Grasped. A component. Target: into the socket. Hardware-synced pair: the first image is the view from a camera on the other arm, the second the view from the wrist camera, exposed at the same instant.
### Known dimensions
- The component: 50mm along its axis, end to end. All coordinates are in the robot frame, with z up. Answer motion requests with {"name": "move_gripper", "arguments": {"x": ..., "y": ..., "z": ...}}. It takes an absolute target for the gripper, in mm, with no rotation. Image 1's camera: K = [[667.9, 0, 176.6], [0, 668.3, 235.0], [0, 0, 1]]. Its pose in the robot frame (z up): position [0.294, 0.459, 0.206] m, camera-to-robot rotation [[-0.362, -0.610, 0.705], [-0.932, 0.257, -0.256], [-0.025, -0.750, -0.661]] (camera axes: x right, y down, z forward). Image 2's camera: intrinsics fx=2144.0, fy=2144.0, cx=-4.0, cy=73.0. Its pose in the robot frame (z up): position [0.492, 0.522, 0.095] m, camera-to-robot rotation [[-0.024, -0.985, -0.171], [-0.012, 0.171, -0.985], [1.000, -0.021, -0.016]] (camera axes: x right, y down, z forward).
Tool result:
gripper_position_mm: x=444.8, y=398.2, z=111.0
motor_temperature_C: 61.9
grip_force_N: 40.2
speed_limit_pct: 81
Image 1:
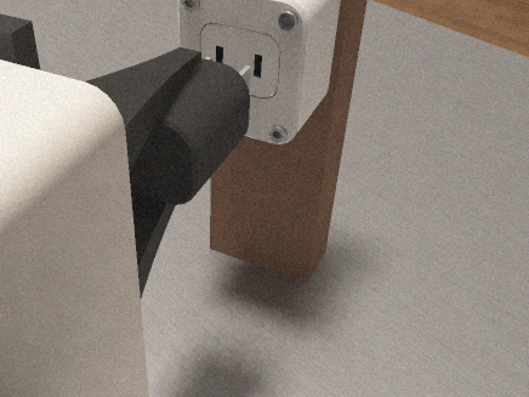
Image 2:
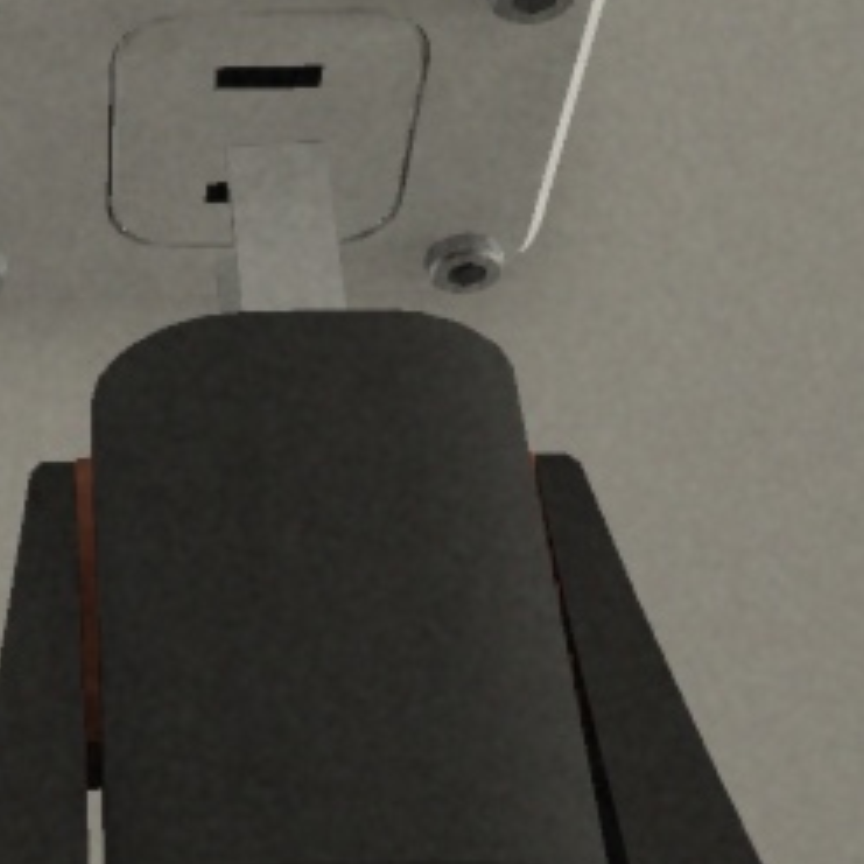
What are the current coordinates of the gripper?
x=444.8, y=398.2, z=111.0
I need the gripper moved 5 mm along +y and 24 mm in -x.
{"name": "move_gripper", "arguments": {"x": 420.8, "y": 403.2, "z": 111.0}}
